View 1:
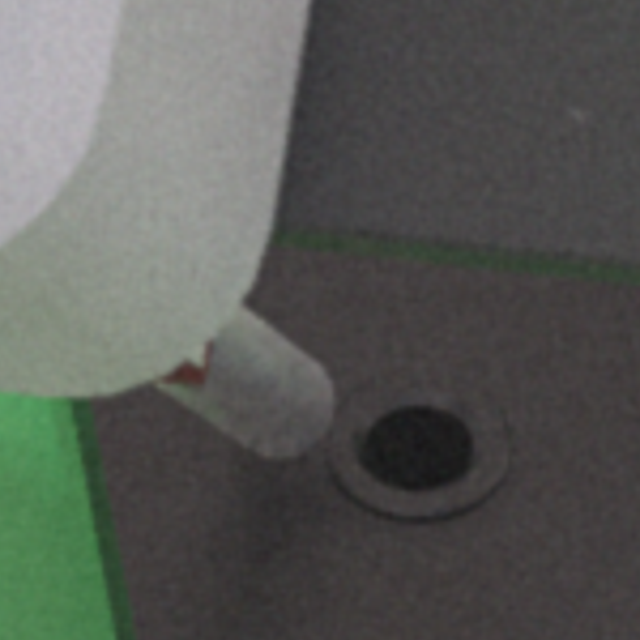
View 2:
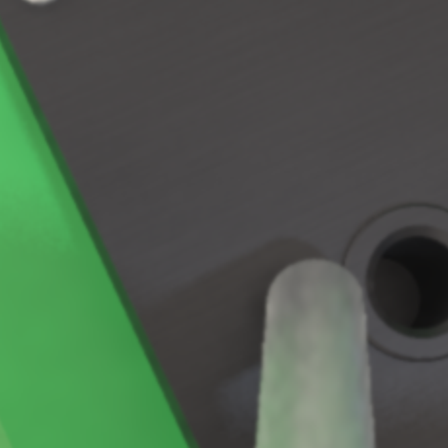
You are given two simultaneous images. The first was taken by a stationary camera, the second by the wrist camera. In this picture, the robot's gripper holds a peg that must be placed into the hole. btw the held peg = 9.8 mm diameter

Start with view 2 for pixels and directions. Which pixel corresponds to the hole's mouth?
x=421, y=281

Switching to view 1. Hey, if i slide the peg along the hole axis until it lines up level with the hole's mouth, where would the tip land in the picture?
x=282, y=435

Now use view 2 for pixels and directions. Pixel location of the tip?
x=315, y=303

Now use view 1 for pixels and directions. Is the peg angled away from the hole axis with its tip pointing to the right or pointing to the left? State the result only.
right

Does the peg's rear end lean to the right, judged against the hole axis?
no

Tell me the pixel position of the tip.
x=281, y=404

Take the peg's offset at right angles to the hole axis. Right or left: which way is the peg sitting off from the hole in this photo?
left

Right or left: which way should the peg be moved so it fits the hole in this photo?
right

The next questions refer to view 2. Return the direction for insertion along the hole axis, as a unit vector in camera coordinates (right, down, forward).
[-0.14, 0.17, 0.97]

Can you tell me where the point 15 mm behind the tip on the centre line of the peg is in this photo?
x=315, y=375

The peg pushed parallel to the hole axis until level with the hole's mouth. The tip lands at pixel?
x=309, y=306

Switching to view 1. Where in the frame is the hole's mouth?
x=418, y=440

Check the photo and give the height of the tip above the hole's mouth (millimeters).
4

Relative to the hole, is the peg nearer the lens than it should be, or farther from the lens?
Farther

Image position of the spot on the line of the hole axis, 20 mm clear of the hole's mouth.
x=419, y=296

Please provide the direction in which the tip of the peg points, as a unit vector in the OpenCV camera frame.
[0.25, 0.15, 0.96]

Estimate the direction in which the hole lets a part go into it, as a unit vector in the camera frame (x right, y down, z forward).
[0.00, 0.59, 0.80]

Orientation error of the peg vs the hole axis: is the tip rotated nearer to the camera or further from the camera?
further

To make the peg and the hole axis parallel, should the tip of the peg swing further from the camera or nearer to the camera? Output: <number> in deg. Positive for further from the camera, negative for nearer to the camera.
-28

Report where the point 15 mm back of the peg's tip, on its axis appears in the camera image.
x=234, y=370

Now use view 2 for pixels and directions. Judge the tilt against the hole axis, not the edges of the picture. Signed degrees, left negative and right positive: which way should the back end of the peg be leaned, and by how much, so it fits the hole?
+7°

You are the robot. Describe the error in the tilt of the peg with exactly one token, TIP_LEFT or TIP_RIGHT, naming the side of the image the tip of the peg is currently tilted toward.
TIP_RIGHT

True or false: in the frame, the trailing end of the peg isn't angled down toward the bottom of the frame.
False

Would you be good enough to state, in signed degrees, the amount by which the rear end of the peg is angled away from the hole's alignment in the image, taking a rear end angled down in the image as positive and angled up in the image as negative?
+30°
